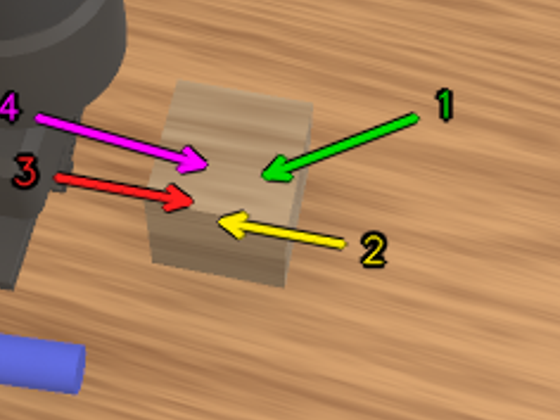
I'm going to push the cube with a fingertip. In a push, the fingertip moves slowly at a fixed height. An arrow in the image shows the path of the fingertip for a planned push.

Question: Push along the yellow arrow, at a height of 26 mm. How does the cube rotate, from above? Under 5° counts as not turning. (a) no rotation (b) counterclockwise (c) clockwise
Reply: c

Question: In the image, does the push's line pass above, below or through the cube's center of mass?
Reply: Below it

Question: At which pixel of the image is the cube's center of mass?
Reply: (231, 184)

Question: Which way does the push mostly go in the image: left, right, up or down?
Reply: left
